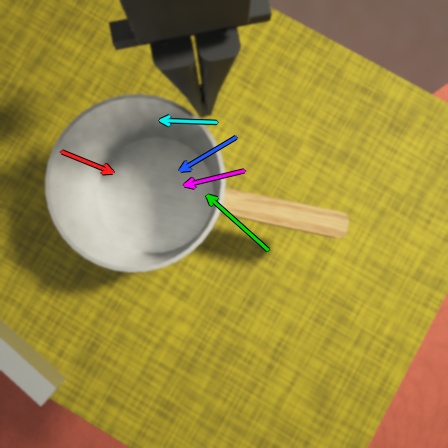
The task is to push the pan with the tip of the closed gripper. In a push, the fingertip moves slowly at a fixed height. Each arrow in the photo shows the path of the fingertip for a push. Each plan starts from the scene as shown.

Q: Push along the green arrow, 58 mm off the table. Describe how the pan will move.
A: It slides, and turns counterclockwise by about 15° (seen from above).

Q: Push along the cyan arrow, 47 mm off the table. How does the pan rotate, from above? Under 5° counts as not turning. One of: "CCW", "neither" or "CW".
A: CCW
